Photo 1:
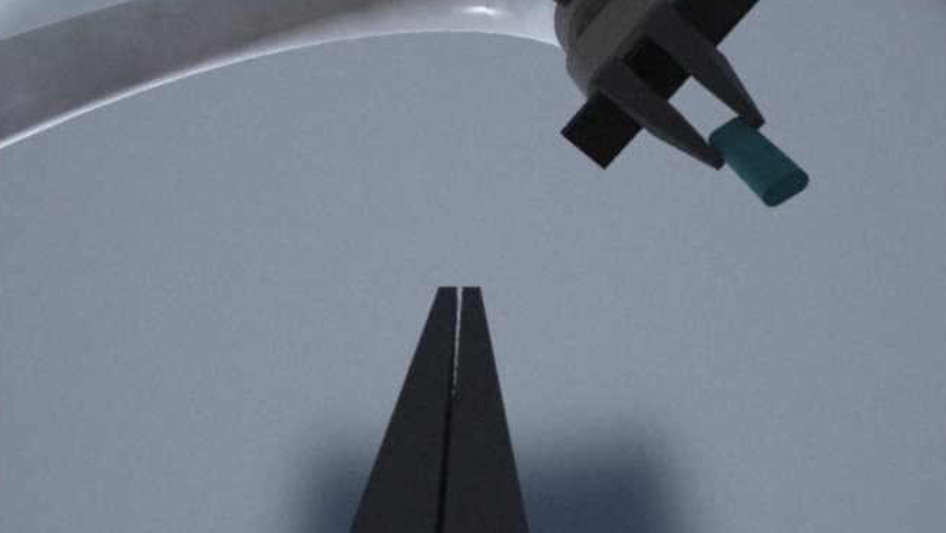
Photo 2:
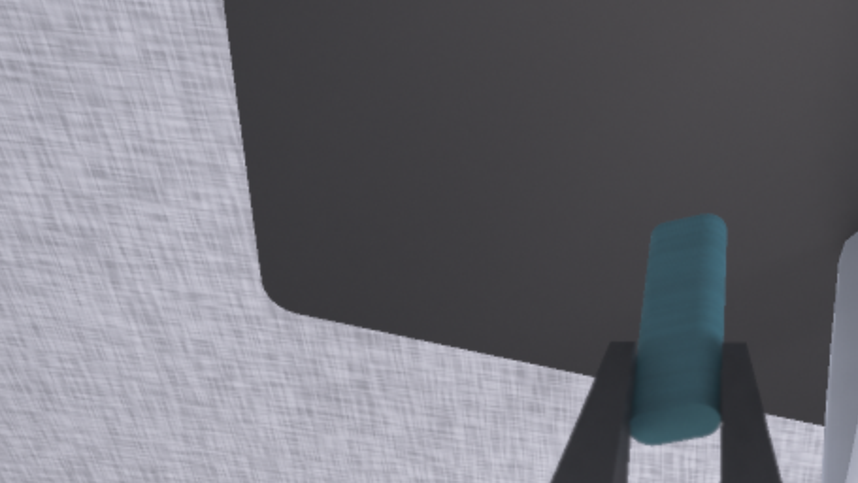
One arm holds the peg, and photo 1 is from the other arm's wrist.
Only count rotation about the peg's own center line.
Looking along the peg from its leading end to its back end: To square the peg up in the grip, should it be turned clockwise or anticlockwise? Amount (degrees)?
anticlockwise, 15°
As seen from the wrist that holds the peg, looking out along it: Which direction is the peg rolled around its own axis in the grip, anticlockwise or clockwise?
anticlockwise
